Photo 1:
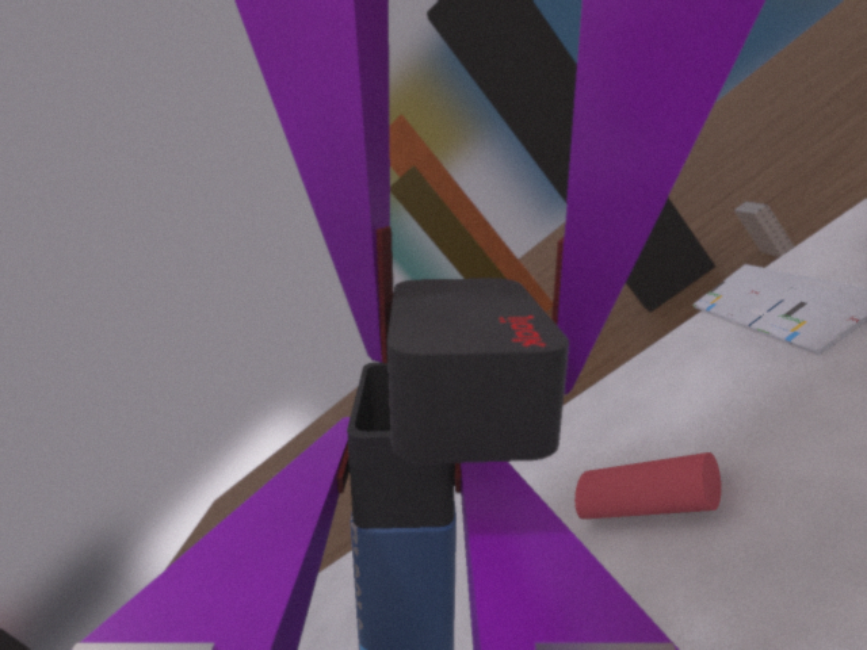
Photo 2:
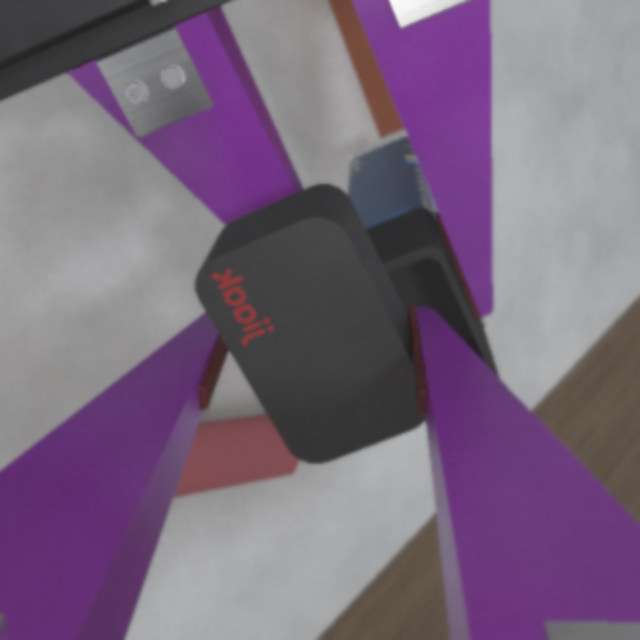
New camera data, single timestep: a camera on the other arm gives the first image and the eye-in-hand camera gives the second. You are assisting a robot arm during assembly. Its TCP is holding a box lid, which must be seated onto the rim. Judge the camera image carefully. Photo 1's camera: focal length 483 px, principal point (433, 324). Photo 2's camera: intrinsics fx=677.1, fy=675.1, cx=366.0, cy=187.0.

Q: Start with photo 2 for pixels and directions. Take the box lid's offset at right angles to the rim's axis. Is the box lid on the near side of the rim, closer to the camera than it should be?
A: Yes

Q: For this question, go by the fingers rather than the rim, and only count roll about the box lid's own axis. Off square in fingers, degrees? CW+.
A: -26°
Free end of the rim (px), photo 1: (403, 393)
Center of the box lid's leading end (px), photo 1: (464, 396)
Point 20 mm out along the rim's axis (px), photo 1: (401, 316)
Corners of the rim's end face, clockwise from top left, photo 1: (364, 362), (445, 361), (457, 436), (344, 438)
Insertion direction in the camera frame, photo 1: [0.00, 0.95, 0.32]
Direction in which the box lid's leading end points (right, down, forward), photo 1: [0.00, 0.94, 0.33]
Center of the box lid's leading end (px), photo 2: (323, 298)
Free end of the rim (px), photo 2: (423, 338)
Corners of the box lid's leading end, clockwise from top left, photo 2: (207, 231), (338, 173), (431, 362), (309, 410)
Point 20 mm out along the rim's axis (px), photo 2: (431, 393)
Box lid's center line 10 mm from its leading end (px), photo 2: (319, 324)
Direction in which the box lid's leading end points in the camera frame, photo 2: [0.00, -0.31, 0.95]
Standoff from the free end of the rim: 10.4 mm
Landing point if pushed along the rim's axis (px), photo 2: (326, 275)
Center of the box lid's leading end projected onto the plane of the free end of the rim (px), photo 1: (463, 442)
